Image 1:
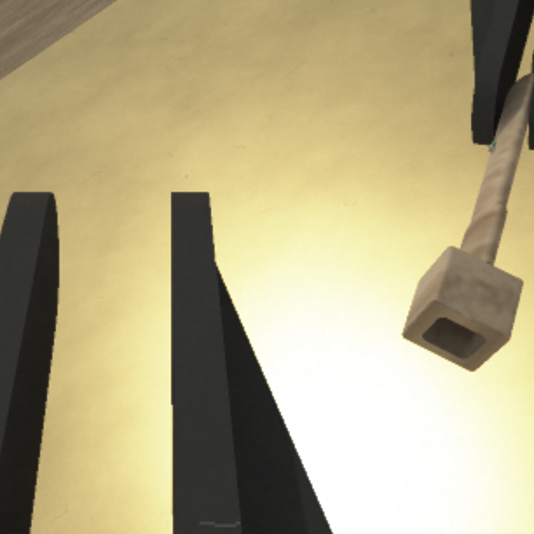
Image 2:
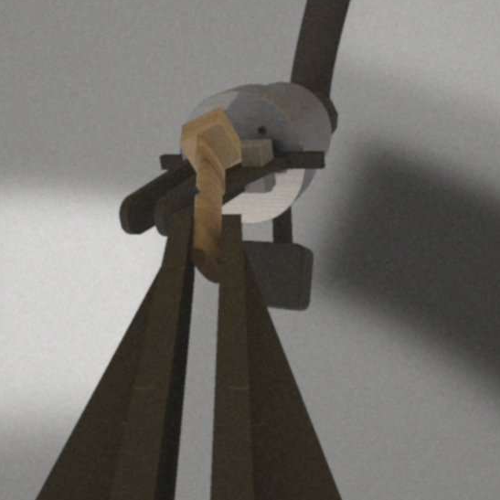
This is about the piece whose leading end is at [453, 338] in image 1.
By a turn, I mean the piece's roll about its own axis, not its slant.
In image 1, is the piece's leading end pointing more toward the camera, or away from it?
Toward
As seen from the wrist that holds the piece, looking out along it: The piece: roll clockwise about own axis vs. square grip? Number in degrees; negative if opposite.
-28
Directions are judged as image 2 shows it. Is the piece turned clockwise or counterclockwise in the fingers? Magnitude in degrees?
Counterclockwise, 28 degrees
